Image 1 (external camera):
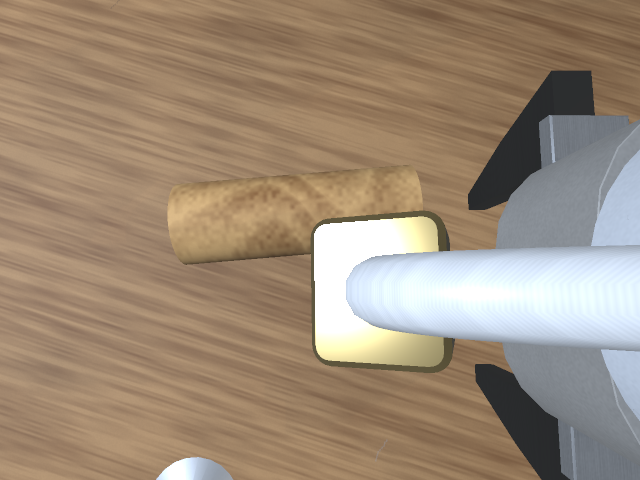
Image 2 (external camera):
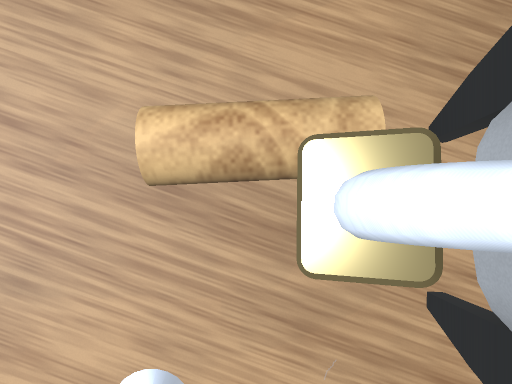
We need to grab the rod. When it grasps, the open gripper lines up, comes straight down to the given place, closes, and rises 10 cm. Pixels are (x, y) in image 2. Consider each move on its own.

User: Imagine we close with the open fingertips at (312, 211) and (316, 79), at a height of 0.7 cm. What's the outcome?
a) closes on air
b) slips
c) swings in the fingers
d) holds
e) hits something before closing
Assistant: d

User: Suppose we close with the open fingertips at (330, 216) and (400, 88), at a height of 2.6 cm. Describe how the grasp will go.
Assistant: It slips out as the fingers close.

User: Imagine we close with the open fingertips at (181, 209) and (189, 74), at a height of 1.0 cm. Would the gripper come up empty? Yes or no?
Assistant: No

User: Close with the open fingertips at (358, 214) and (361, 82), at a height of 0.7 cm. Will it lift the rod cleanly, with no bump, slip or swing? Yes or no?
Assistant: Yes

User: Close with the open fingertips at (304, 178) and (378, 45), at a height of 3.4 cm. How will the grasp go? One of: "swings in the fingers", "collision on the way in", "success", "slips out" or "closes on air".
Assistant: slips out

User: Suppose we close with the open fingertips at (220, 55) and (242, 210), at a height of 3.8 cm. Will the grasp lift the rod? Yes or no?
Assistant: No

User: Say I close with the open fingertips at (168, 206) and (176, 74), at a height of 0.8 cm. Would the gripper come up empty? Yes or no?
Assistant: No

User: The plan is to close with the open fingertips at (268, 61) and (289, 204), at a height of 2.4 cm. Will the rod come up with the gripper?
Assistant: Yes.

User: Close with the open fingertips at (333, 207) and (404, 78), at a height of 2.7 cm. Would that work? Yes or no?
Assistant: No
